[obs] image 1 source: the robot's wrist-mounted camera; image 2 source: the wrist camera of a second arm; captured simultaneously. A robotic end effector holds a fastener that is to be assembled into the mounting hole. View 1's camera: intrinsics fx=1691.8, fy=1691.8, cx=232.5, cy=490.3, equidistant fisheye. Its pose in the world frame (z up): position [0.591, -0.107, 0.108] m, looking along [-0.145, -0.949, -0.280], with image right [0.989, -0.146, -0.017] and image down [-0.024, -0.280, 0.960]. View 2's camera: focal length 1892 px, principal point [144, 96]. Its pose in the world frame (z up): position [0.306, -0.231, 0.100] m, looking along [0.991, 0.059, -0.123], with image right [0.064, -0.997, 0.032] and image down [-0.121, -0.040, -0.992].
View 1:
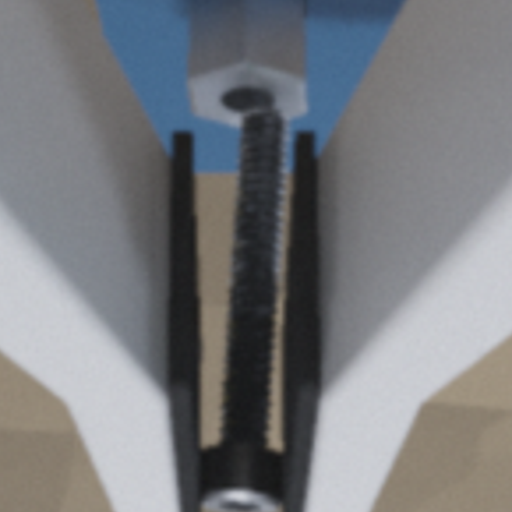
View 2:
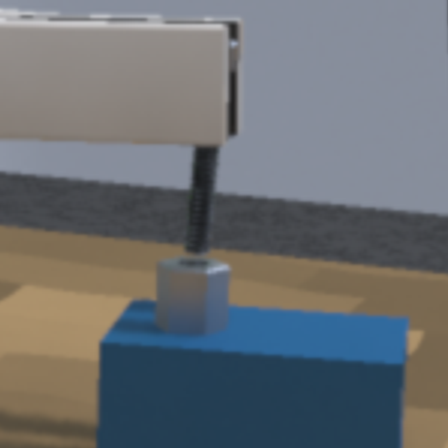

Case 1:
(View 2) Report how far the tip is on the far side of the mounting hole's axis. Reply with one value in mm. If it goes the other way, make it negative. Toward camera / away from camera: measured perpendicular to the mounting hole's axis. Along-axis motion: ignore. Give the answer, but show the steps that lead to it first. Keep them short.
View 2: tip at [196, 251], mounting hole at [193, 263]
View 1: tip at [265, 116], mounting hole at [247, 100]
Let g be the gap along the axis, d the offset away from view 2's camera, and s the offset to the right in view 2
s ≈ 0.4 mm
In view 2 it looks 1.6 mm out along the axis: 0.98 g + 0.21 d = 1.6
In view 1 it looks 1.4 mm across the axis (right is positive): 0.98 d + 0.18 s = 1.4
Solving: g = 1.3 mm, d = 1.4 mm
Final answer: 1.4
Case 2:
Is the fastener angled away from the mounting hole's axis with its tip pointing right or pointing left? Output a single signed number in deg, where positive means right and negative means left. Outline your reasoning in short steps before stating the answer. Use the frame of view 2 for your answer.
Tip at [196, 251]
10 mm back along its center line: [203, 184]
If it were straight, that would be at [199, 183]
The difference has a component of 3.9 px right
At about 6.95 px/mm, that's 3.9 / 6.95 = 0.6 mm
Its back end leans asin(0.6 / 10) = 3° that way, so its tip points left
Final answer: -3
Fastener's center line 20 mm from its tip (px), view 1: [249, 359]
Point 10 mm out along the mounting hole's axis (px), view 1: [245, 214]
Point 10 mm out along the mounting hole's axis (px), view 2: [195, 194]
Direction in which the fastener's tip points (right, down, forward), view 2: [-0.09, 0.98, 0.18]
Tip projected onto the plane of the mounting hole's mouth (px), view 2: [196, 261]
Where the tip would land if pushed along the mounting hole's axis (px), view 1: [265, 101]
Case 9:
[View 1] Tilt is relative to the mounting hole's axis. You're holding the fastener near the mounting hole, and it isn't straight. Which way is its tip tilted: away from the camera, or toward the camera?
toward
